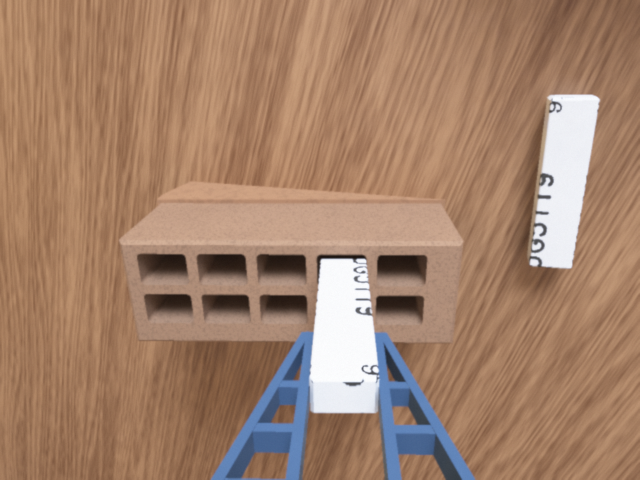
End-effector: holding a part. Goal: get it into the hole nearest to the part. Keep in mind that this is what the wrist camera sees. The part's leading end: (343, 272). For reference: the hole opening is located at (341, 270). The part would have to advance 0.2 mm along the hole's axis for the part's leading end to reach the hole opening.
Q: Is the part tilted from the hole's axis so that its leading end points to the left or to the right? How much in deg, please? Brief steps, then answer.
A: Leading end at (343, 272)
50 mm back along its center line: (343, 346)
If it were straight, that would be at (342, 346)
The difference has a component of 1.2 px to the right
At about 3.41 px/mm, that's 1.2 / 3.41 = 0.4 mm
Its tail end leans asin(0.4 / 50) = 0° that way
So: 0°
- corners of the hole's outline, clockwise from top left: (316, 254), (366, 254), (365, 286), (317, 285)
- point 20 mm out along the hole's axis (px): (341, 295)
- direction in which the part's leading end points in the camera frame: [0.02, -0.39, 0.92]
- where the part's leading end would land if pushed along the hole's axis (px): (343, 271)
